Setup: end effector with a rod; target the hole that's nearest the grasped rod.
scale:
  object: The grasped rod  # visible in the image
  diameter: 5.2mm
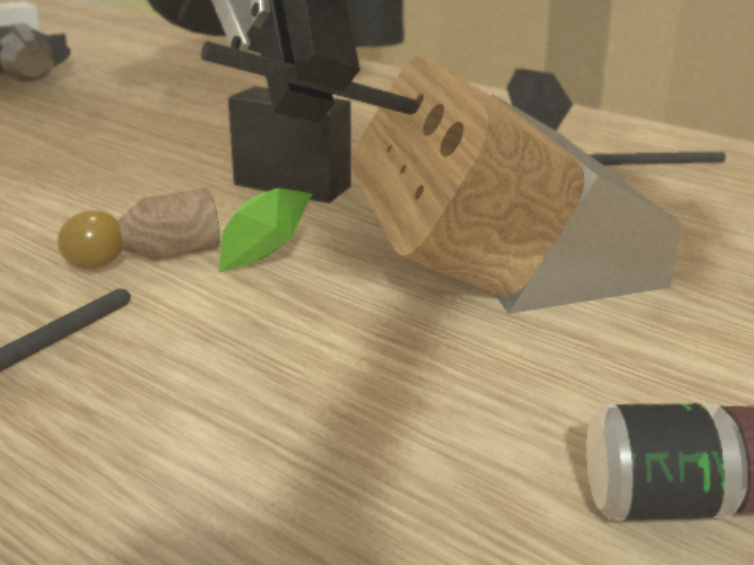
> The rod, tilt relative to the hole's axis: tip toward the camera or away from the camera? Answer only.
away

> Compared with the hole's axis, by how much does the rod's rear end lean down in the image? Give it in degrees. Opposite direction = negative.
11

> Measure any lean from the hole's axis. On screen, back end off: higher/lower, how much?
Lower, 11°

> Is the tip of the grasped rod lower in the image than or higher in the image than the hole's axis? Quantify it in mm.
lower, 1.6 mm

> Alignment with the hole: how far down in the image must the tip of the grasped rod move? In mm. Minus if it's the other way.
-1.6

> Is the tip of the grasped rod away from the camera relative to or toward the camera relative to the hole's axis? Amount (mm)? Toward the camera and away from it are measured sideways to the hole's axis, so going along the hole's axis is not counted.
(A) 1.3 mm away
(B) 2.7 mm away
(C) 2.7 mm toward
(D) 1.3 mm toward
C

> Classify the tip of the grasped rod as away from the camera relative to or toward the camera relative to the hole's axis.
toward

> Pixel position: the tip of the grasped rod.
[416, 108]

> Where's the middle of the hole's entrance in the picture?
[417, 102]

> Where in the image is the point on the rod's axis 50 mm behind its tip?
[270, 68]

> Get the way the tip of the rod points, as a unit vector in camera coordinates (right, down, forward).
[0.75, 0.18, 0.64]

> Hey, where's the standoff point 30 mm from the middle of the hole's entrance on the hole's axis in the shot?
[336, 58]

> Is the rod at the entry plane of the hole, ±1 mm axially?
yes

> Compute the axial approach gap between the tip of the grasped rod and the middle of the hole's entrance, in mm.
0.3 mm

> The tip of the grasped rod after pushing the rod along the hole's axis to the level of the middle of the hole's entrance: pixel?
[417, 108]
